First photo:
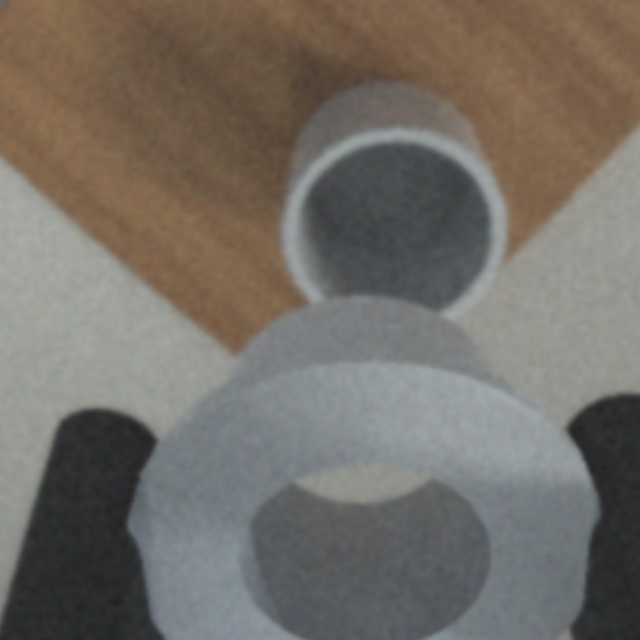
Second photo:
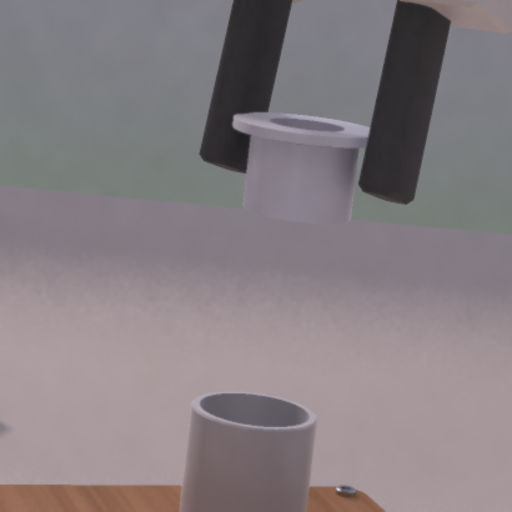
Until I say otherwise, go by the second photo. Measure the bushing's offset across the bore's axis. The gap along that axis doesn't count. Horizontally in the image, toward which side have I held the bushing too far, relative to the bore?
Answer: The right.

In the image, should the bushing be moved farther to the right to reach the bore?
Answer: No

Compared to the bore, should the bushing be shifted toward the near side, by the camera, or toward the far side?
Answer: Toward the far side, 2.1 mm.

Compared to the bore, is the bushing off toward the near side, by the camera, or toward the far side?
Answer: Toward the near side, 2.1 mm.
